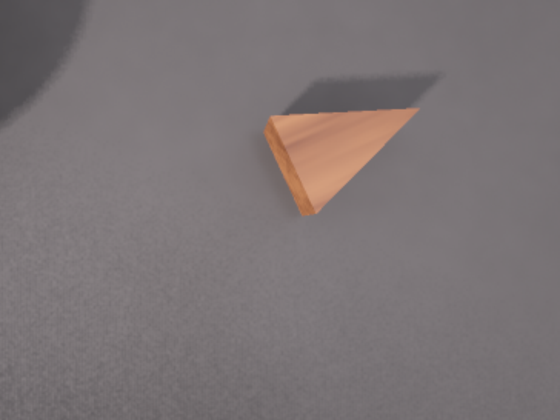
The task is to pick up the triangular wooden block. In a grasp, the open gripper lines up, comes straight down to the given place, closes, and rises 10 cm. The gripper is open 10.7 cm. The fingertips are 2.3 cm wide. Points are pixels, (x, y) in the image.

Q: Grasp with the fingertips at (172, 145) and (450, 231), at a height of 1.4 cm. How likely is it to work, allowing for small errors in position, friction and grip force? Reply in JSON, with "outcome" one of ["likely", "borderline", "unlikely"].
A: {"outcome": "borderline"}
